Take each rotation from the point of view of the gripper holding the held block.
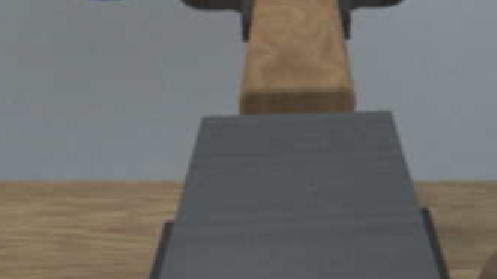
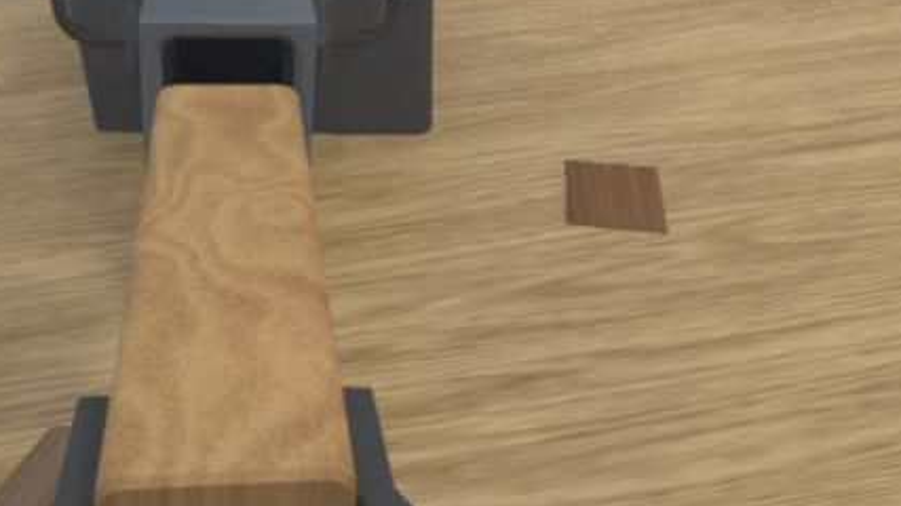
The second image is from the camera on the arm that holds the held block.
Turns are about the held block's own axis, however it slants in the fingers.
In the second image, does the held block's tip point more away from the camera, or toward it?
away
